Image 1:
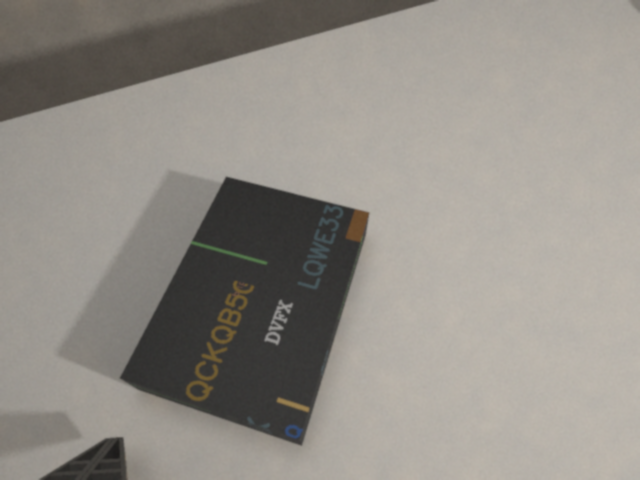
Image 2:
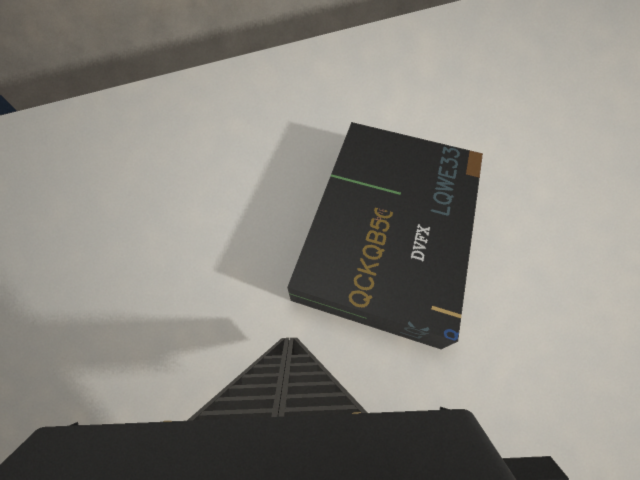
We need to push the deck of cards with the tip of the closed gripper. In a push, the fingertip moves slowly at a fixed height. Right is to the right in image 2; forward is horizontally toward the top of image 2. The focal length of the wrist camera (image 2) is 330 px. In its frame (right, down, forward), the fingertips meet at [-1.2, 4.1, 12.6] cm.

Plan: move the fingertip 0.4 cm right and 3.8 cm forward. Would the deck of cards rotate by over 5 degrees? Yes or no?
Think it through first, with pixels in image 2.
The push goes from [289, 346] to [302, 256].
In image 2, it goes mostly up.
The center of mass is at [391, 223]. Projected to the push's height, it's at [393, 218].
The push's line passes left of the center of mass.
Pushing up, left of the center of mass, turns it clockwise.
Answer: Yes

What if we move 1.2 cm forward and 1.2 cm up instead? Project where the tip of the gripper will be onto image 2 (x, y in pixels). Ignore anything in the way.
[288, 307]

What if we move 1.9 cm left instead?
[240, 346]
